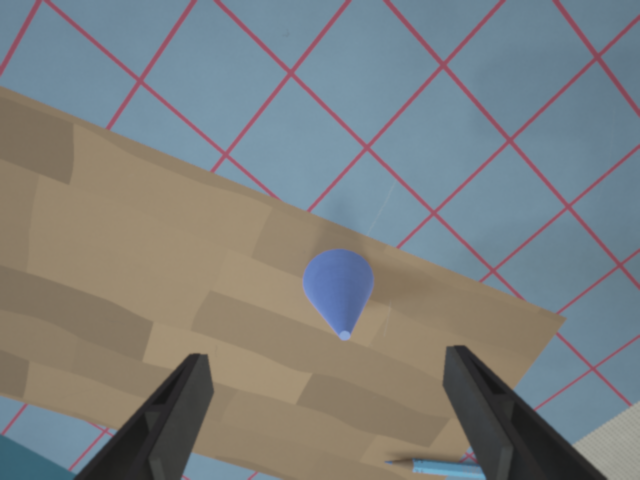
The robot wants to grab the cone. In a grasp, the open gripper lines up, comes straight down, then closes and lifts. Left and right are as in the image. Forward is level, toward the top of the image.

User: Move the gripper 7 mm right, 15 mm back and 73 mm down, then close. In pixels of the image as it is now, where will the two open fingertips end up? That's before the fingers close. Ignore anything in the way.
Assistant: (268, 300) and (406, 295)

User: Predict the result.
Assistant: It's held firmly, and lifts cleanly.
